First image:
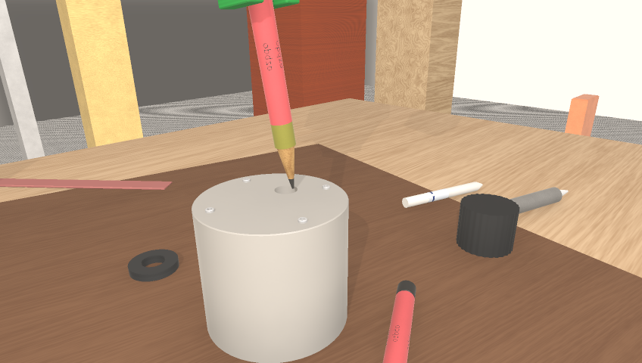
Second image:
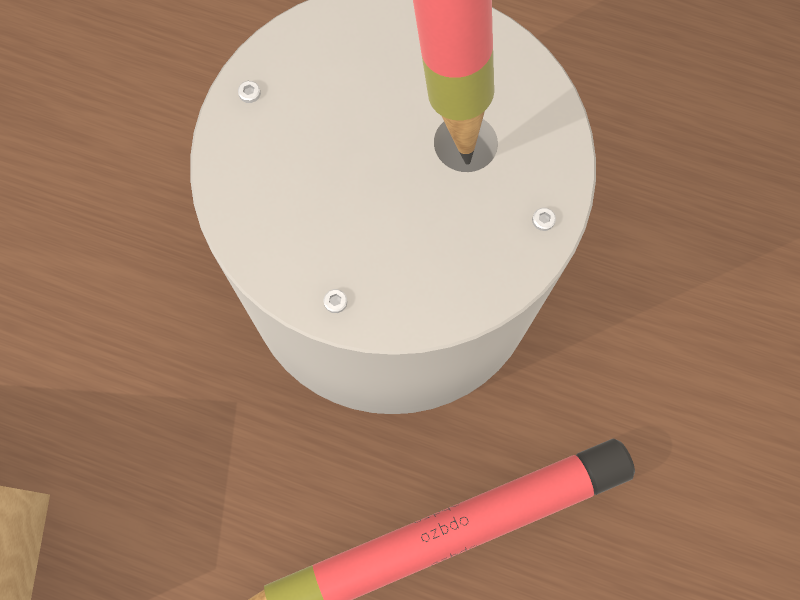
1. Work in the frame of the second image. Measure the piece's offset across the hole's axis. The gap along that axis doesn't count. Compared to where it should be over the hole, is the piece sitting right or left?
right
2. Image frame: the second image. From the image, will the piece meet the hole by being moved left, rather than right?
Yes
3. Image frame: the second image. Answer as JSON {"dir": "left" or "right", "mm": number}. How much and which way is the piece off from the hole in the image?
{"dir": "right", "mm": 1.0}
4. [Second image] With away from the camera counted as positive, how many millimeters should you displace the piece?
4.8 mm
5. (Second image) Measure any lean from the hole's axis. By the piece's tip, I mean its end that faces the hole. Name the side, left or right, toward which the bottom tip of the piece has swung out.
right
